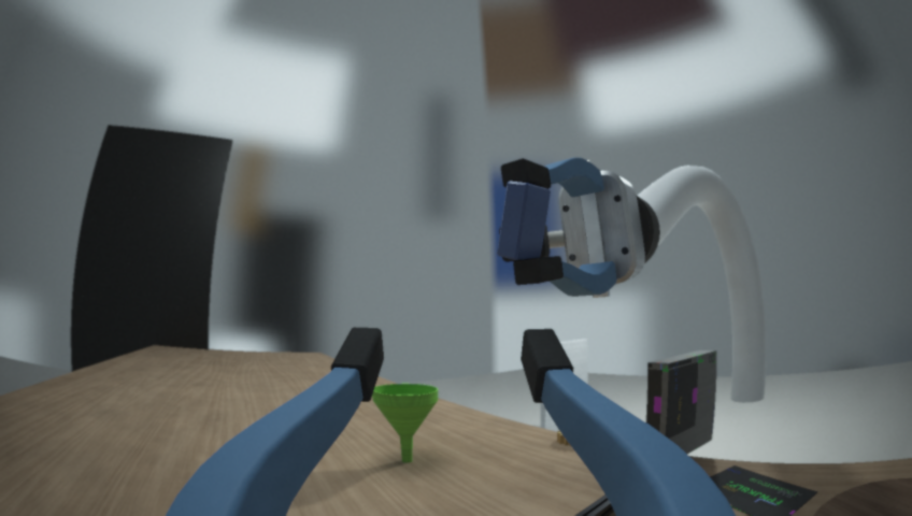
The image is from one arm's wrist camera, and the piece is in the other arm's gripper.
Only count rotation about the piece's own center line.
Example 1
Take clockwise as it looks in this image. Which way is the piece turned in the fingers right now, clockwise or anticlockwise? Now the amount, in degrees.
Clockwise, 19°
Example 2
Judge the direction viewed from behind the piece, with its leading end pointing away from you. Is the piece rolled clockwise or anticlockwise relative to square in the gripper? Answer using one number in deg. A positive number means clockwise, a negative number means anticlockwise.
-19
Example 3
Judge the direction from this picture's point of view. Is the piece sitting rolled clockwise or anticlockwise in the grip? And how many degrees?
Clockwise, 19°
